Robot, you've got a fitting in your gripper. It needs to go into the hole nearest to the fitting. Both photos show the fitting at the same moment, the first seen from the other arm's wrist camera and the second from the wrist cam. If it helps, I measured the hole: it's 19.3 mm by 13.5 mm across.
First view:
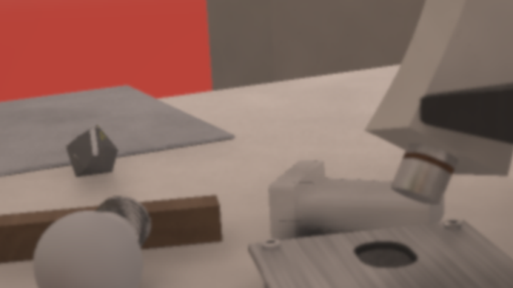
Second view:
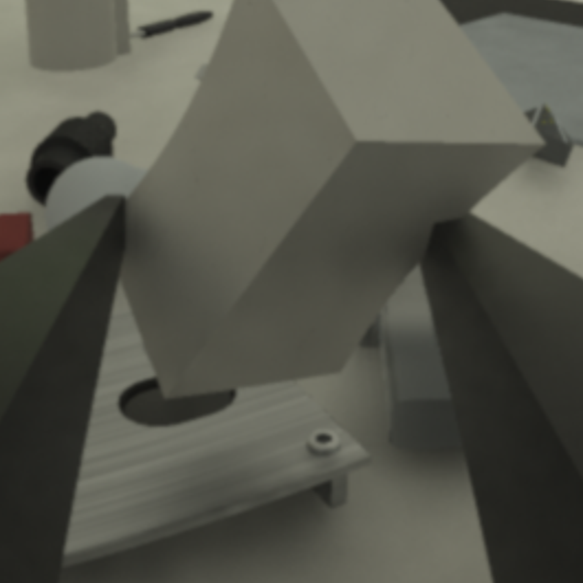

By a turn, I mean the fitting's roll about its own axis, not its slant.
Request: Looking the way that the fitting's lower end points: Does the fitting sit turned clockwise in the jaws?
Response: No

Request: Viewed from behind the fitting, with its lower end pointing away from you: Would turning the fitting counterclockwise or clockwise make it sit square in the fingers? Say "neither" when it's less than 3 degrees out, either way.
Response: Clockwise

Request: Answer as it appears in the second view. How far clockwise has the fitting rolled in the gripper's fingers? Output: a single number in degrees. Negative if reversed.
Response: -25

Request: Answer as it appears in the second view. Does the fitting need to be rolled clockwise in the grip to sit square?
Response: Yes
